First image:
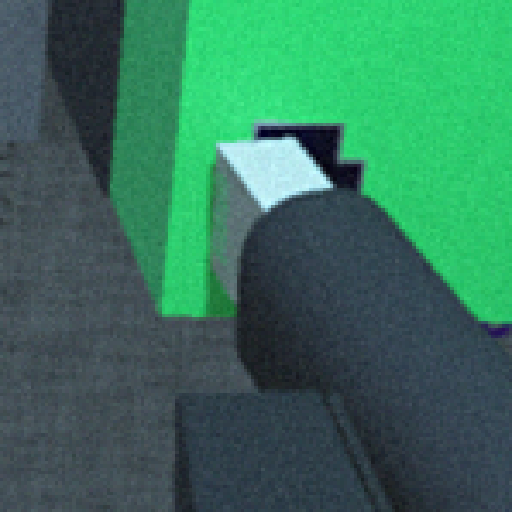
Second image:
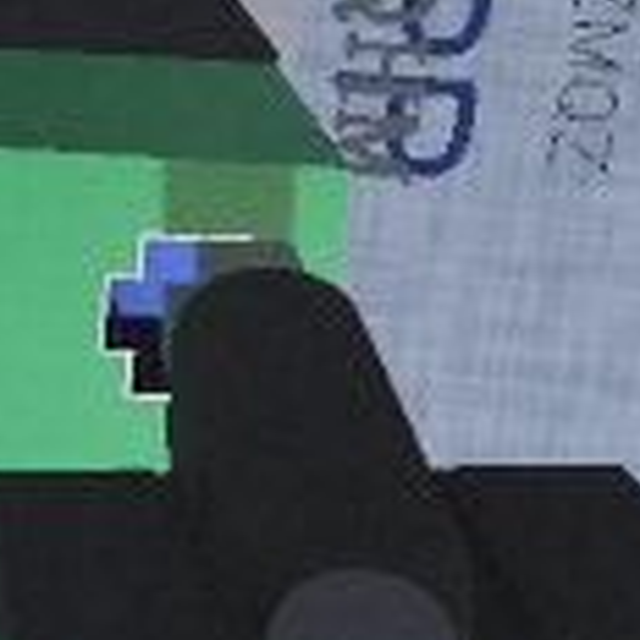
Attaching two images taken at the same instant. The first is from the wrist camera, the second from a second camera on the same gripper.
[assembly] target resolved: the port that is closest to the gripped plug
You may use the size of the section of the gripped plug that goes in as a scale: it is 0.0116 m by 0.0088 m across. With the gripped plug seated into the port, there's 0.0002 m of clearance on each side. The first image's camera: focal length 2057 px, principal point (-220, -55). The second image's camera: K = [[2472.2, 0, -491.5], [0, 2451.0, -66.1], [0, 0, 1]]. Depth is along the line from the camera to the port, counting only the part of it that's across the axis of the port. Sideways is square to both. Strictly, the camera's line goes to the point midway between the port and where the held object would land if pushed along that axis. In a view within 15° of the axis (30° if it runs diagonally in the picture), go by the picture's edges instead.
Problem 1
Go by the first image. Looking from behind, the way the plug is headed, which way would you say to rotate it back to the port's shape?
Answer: Clockwise.
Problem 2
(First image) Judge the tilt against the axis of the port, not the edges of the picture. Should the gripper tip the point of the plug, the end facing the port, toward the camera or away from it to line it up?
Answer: Away from it
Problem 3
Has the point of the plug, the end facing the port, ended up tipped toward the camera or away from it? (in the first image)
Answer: Toward the camera
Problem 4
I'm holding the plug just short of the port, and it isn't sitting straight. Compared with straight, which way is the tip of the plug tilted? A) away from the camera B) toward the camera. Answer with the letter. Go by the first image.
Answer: B
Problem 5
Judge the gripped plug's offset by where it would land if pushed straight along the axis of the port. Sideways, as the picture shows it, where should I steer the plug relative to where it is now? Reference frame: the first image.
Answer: Further right
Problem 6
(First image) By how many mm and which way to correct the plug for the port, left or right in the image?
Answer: 3.4 mm right
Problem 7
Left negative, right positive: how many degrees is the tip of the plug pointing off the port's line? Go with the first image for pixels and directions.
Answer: -3.0°
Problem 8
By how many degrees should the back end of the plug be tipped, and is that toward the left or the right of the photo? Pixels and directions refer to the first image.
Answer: 3.0°, toward the left.
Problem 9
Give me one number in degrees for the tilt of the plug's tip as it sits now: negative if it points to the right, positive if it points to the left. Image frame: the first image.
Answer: +3.0°
